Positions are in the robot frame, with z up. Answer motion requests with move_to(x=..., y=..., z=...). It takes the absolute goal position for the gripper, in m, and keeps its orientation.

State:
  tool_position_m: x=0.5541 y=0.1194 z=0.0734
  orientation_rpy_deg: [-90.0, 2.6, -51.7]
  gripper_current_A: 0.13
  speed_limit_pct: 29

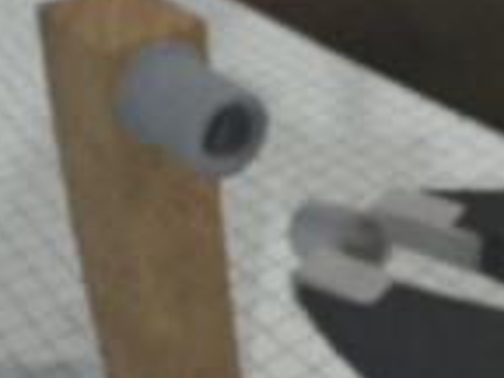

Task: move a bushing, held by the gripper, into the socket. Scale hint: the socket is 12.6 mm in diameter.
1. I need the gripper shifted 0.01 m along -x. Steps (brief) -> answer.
Now at x=0.5541 y=0.1194 z=0.0734
Move by x=-0.0100 y=0.0000 z=0.0000
x: 0.5541 - 0.0100 = 0.5441
y: 0.1194 + 0.0000 = 0.1194
z: 0.0734 + 0.0000 = 0.0734
Final answer: move_to(x=0.5441, y=0.1194, z=0.0734)
